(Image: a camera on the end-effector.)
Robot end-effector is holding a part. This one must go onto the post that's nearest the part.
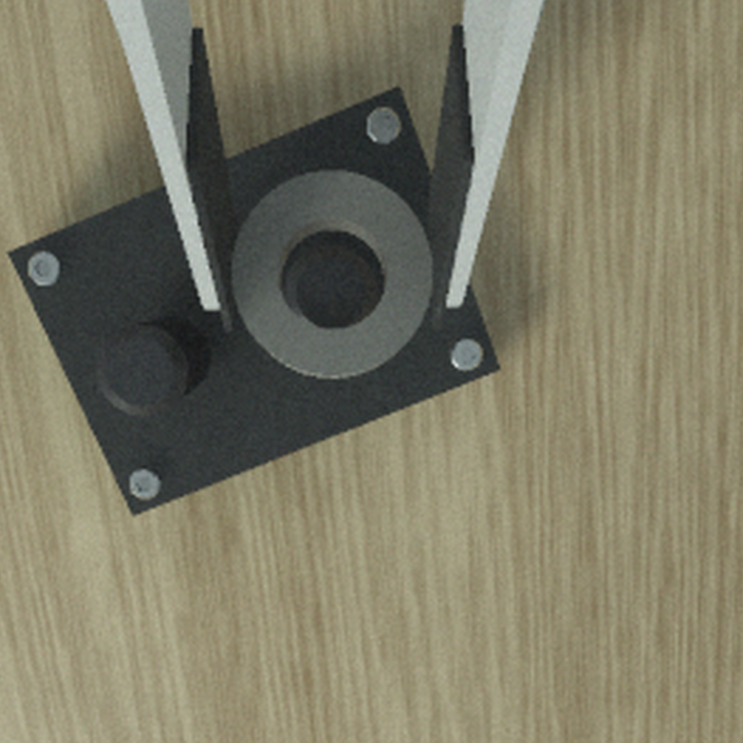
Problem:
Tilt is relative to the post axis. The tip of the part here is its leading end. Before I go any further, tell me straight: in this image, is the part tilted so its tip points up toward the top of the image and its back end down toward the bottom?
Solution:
No

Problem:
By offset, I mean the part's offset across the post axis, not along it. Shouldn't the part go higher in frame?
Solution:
No

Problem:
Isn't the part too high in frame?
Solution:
Yes
